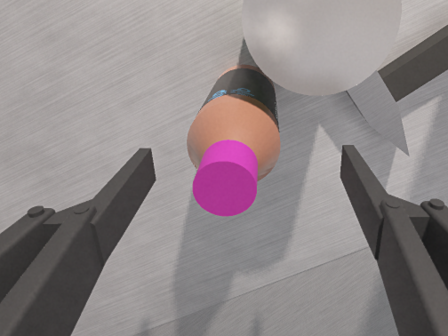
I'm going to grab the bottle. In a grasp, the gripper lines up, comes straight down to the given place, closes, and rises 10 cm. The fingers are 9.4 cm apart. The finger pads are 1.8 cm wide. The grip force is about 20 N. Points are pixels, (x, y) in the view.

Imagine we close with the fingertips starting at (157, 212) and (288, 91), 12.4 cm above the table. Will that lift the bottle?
Yes
